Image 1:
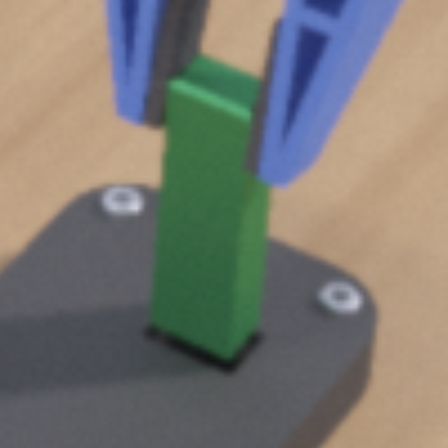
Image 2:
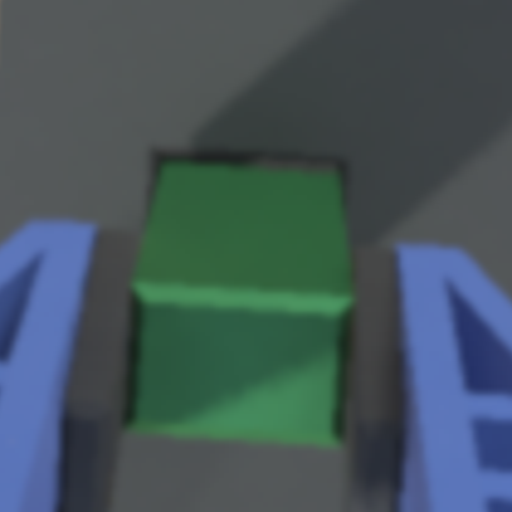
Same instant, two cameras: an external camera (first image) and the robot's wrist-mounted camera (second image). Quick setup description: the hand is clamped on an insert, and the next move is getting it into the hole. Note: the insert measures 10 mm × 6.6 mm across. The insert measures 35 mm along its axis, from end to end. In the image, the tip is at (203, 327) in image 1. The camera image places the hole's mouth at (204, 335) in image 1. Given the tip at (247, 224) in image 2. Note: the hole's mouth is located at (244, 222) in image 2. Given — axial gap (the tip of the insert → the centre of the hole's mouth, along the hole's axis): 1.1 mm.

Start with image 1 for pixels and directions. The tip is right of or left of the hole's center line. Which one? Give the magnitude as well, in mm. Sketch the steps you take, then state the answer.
Tip at (203, 327), hole at (204, 335)
Gap along the axis ≈ 1.1 mm
Pushed straight in, it lands at (202, 335)
Its miss has a component of 1.5 px left
Scale that way ≈ 9.17 px/mm
Offset = 1.5 / 9.17 = 0.2 mm
So: 0.2 mm left
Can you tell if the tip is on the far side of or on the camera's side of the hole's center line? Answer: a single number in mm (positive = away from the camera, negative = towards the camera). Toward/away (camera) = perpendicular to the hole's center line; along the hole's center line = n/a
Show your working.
Tip at (203, 327), hole at (204, 335)
Gap along the axis ≈ 1.1 mm
Pushed straight in, it lands at (202, 335)
Its miss has a component of 0.0 px away from the camera
Scale that way ≈ 6.23 px/mm
Offset = 0.0 / 6.23 = 0.0 mm
So: 0.0
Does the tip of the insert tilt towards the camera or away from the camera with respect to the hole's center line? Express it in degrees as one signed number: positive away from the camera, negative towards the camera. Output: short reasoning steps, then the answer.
If it were straight, the insert would be seen about 47° from end-on
It's seen about 47° from end-on
Its rear end leans 47 - 47 = 0°
So: 0
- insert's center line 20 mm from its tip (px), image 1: (215, 191)
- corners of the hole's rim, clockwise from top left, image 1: (178, 297), (262, 336), (229, 373), (145, 334)
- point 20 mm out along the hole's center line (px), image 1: (217, 198)
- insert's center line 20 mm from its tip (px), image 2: (242, 296)
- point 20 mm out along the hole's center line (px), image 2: (239, 296)
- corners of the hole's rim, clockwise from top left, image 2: (157, 153), (340, 165), (332, 290), (149, 278)
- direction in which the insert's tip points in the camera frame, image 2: [0.00, 0.04, 1.00]
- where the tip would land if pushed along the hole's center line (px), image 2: (247, 221)
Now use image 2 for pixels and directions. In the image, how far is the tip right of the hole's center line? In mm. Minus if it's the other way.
0.2
